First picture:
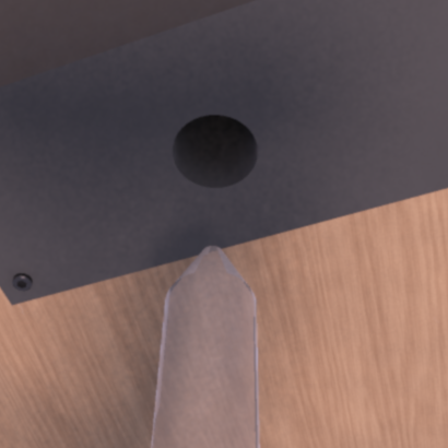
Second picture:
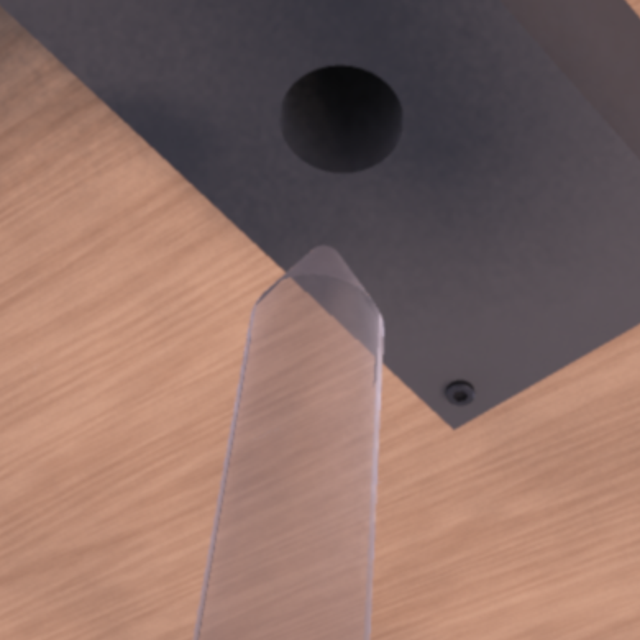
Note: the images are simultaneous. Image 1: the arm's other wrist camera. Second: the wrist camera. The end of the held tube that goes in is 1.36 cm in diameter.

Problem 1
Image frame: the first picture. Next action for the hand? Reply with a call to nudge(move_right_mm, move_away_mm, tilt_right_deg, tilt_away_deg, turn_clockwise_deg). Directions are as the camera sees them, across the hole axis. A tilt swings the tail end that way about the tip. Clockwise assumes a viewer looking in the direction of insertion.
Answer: nudge(-0.2, -0.4, 0, 0, 0)
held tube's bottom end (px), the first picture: (212, 254)
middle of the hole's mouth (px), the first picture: (215, 152)
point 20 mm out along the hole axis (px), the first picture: (212, 216)
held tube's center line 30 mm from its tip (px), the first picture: (207, 395)
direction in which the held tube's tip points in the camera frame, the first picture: [0.03, -0.64, 0.77]
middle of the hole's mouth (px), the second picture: (341, 120)
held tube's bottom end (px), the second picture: (324, 258)
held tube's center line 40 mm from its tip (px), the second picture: (293, 534)
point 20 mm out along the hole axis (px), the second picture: (331, 207)
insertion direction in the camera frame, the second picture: [0.11, -0.57, 0.82]
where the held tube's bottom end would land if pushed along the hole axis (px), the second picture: (339, 122)
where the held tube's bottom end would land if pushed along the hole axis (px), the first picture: (216, 154)
